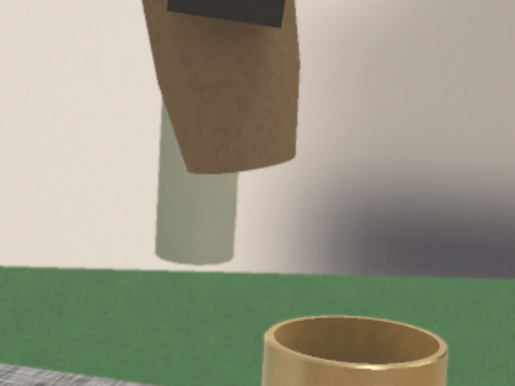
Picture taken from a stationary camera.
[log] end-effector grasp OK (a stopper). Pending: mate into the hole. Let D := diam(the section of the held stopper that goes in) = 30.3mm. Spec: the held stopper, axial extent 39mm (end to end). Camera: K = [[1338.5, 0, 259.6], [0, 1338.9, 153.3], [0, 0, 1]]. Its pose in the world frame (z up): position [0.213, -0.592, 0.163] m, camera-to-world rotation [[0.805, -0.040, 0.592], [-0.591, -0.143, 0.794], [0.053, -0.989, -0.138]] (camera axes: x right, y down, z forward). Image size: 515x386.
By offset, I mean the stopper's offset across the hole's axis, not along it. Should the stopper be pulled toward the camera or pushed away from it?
pulled

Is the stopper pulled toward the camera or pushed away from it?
pushed

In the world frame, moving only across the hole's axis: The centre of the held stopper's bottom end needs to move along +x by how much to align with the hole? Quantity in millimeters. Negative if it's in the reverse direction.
-3.2
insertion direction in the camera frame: [-0.05, 0.99, 0.14]
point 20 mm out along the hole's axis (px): [363, 234]

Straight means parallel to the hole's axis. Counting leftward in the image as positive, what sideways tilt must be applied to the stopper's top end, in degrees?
-11°

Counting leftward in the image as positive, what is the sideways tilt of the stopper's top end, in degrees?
11°

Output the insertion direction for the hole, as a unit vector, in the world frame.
[0.00, 0.00, -1.00]
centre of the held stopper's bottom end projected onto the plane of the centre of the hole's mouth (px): [235, 285]
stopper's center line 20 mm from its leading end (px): [228, 69]
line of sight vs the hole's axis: 74°
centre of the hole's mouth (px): [356, 339]
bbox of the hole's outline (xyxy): [273, 317, 439, 363]
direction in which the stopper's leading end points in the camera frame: [0.13, 0.98, 0.15]
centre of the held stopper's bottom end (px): [241, 162]

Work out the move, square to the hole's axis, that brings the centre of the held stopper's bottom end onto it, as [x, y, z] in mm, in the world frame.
[-3.2, -44.1, 0.0]

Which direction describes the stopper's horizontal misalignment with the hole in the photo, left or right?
Left

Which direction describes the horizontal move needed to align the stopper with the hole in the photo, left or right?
Right
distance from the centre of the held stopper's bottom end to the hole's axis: 44.2 mm
